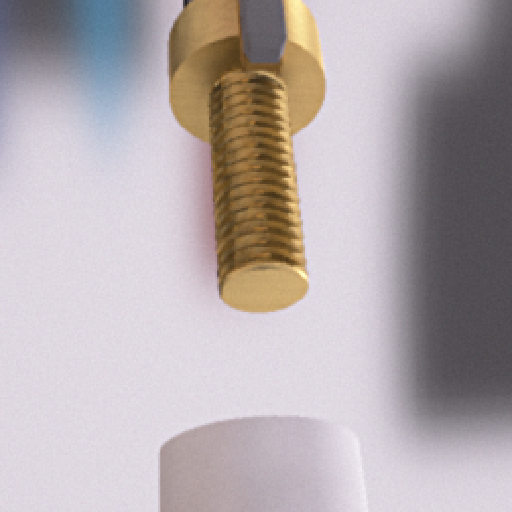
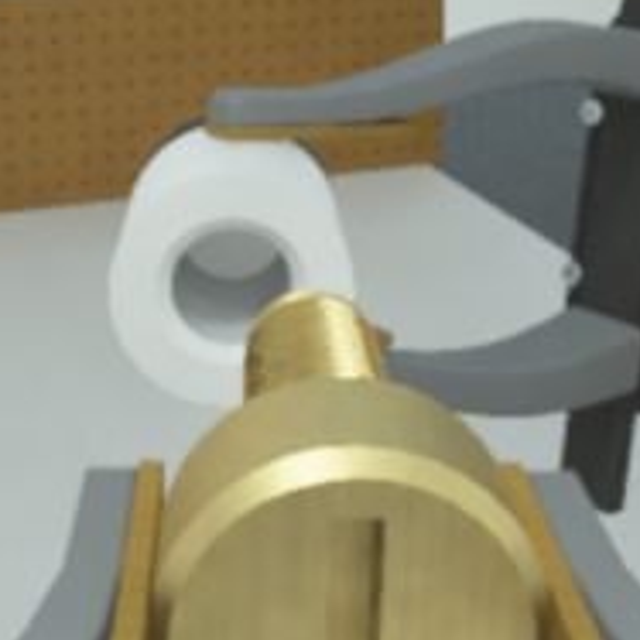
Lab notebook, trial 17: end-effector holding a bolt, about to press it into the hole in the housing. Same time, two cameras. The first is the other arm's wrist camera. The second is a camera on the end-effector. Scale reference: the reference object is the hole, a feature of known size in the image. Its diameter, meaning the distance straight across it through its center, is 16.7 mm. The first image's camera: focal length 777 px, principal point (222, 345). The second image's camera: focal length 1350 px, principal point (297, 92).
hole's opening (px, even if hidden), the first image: (258, 452)
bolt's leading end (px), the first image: (263, 292)
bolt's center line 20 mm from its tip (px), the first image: (255, 196)
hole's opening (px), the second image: (231, 292)
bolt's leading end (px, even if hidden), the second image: (310, 352)
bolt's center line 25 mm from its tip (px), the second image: (324, 447)
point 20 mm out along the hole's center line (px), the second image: (231, 346)
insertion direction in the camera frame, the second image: [-0.04, -0.18, 0.98]
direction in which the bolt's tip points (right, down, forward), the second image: [-0.04, -0.18, 0.98]
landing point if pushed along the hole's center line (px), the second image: (300, 283)
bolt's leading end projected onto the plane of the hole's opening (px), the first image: (275, 432)

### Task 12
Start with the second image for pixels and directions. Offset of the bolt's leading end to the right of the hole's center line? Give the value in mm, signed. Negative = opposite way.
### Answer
+9.3

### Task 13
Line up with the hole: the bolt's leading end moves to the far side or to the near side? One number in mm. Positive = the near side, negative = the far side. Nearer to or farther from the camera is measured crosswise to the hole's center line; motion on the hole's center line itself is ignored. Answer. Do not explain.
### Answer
-0.6

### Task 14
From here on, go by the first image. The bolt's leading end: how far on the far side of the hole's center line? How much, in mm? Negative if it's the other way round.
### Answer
-8.9

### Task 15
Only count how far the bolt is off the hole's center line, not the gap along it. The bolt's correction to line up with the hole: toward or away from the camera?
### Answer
Away
